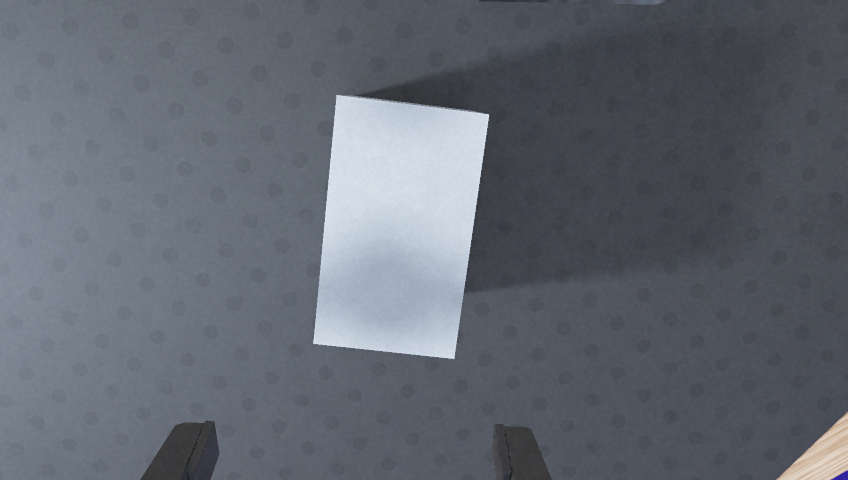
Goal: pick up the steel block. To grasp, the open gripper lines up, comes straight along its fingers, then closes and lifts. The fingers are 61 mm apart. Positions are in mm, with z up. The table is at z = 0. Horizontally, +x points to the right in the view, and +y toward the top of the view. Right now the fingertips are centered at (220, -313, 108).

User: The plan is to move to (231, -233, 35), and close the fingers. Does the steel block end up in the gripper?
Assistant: No.

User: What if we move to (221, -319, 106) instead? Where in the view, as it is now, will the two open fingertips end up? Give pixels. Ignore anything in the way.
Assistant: (227, 453) and (496, 456)

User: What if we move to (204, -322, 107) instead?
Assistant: (152, 468) and (422, 470)
